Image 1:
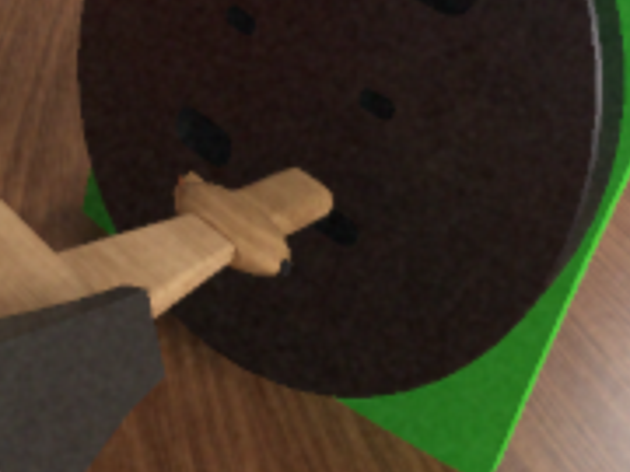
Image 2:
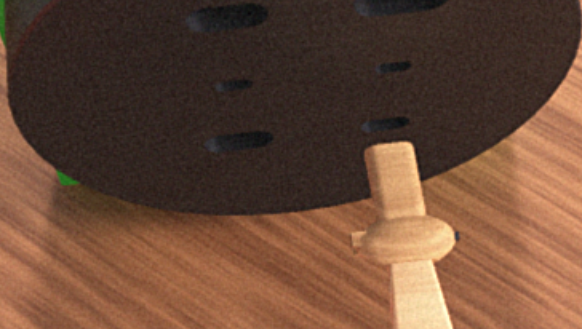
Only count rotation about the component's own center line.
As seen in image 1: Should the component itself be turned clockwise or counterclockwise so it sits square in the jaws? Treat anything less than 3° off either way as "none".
counterclockwise
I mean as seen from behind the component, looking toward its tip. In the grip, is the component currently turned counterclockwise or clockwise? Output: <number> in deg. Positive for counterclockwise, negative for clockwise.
-27
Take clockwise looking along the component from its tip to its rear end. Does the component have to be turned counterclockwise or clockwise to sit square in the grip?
clockwise
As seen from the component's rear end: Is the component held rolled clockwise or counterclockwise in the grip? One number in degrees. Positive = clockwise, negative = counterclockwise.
27
